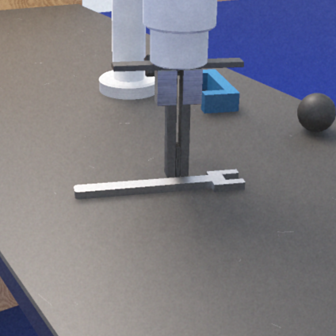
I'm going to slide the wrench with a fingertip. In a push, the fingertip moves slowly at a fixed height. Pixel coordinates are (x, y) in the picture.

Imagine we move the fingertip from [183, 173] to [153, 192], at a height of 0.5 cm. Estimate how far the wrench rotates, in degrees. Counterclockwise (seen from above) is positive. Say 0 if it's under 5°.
0
